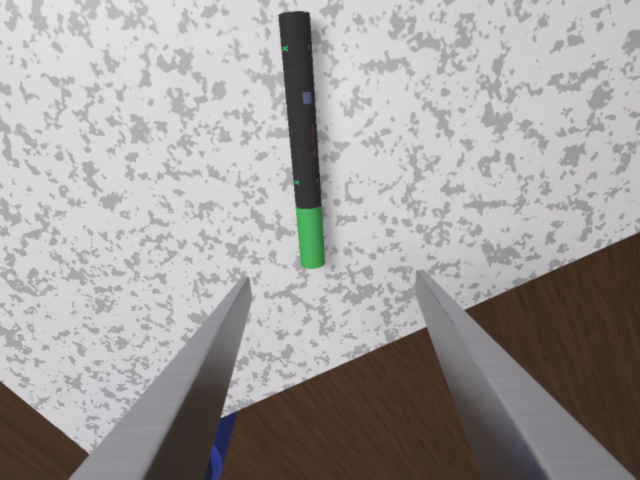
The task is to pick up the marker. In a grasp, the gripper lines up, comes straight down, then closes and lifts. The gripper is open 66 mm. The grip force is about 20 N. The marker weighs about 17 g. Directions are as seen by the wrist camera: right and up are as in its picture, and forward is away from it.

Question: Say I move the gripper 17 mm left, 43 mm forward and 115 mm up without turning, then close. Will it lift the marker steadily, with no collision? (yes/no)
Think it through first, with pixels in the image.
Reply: Open fingertips: [234, 57] and [361, 49]
Their height above the table: 8 mm
Way in: clear.
The fingers overlap it by 8 mm from their tips.
Width at the pads: 15 mm
Once gripped, the pads press on it about 5° from head-on.
Weight: about 17 g
Center of mass: [304, 156], 53 mm horizontally from the middle of where it's gripped
The pads can hold that.
Answer: yes
